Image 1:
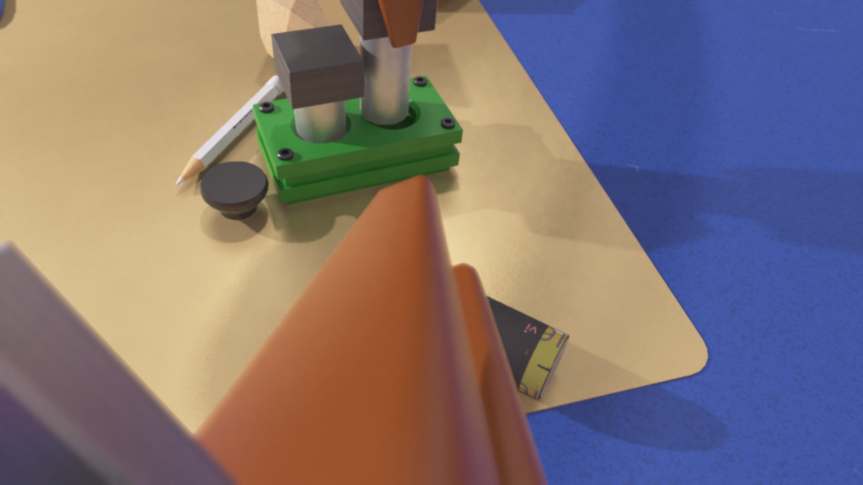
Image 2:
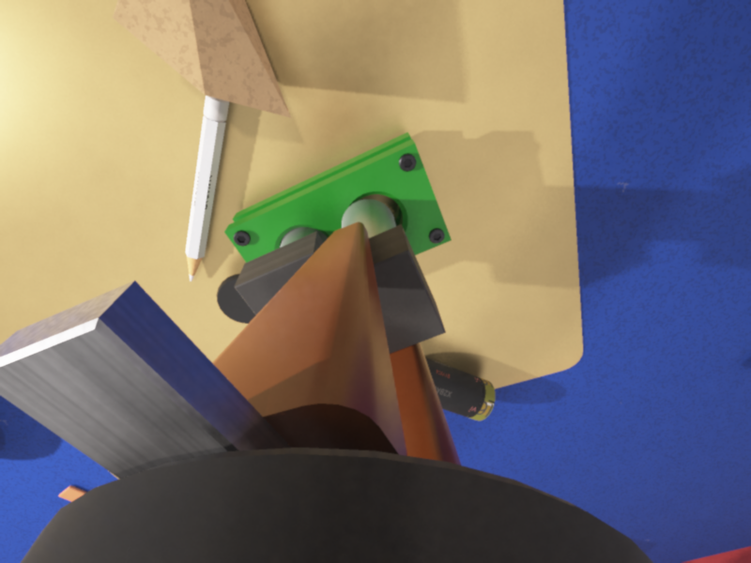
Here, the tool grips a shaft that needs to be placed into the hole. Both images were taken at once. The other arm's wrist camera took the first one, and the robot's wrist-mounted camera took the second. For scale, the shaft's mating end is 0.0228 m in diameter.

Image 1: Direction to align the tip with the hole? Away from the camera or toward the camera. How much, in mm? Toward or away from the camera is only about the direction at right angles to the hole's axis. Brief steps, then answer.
Image 1: tip at x=384, y=110, hole at x=391, y=111
Image 2: tip at x=368, y=224, hole at x=376, y=222
Let g be the gap along the axis, d the offset away from image 1's camera, and s the offset to the right in image 1
s ≈ -3.6 mm
In image 1 it looks 0.6 mm out along the axis: 0.81 g + 0.59 d = 0.6
In image 2 it looks 0.4 mm out along the axis: 0.39 g - 0.91 d + 0.09 s = 0.4
Solving: g = 1.0 mm, d = -0.4 mm
=> Away, 0.4 mm
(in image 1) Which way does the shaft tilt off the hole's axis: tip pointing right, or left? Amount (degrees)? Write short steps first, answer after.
Tip at x=384, y=110
30 mm back along its center line: x=385, y=54
If it were straight, that would be at x=385, y=54
The difference has a component of 0.0 px left
At about 2.27 px/mm, that's 0.0 / 2.27 = 0.0 mm
Its tail end leans asin(0.0 / 30) = 0° that way
=> 0°
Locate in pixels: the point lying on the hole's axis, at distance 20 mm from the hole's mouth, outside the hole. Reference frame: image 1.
x=393, y=75
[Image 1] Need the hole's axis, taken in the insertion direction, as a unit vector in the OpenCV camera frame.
[-0.07, 0.68, 0.73]
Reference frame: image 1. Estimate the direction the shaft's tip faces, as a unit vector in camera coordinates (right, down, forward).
[-0.07, 0.68, 0.73]
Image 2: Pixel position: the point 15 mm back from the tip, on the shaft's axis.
x=369, y=239
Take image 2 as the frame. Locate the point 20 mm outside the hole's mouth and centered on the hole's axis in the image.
x=379, y=242
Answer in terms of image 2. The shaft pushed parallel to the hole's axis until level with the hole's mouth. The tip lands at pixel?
x=368, y=223
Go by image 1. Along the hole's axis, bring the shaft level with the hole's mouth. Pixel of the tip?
x=384, y=111
